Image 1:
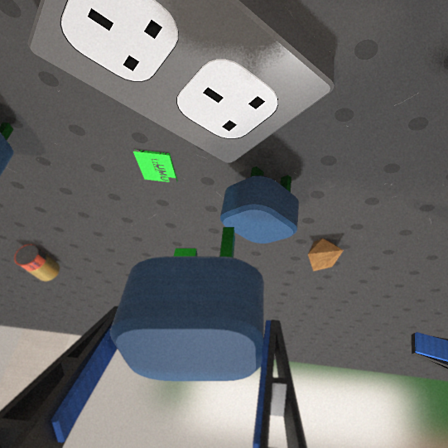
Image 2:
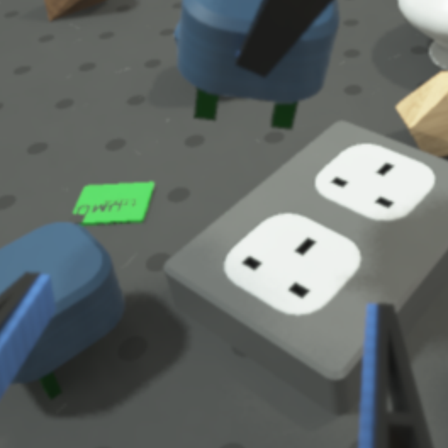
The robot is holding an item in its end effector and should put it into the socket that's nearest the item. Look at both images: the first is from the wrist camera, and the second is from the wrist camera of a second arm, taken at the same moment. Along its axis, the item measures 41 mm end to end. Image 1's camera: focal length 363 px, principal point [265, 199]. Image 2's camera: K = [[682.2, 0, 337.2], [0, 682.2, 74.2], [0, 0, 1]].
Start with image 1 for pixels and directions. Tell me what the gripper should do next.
Tilt the item's rear end 2.0 deg to the left and 16.0 deg away from the viewer, pivoting on its leading end. Turn it 40.8 deg clockwise, as seen from its rear end. Move the item 4.9 mm to the left and 6.5 mm toward the viewer. Then push it straight in.
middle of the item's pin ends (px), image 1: [206, 250]
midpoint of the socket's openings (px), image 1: [226, 104]
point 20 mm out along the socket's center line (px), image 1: [219, 136]
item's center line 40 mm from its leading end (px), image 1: [190, 354]
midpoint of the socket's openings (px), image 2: [292, 259]
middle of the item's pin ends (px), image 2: [245, 100]
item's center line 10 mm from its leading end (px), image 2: [249, 74]
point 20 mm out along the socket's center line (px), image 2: [286, 217]
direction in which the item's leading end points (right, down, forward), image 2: [-0.21, 0.79, 0.58]
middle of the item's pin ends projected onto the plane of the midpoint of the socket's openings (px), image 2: [271, 267]
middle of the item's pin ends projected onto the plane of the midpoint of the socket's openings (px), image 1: [234, 116]
